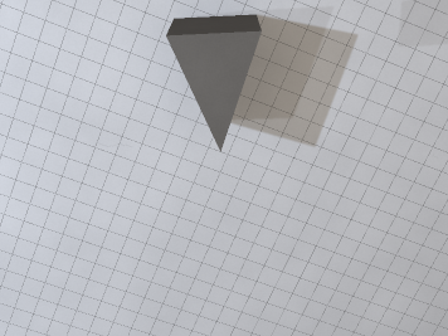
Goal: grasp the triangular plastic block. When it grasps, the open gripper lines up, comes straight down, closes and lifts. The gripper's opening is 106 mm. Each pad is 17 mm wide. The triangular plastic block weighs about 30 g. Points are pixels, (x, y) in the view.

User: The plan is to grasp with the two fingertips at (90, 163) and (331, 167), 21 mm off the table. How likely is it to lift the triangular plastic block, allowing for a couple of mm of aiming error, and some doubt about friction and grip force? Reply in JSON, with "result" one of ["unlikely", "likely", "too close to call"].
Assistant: {"result": "unlikely"}
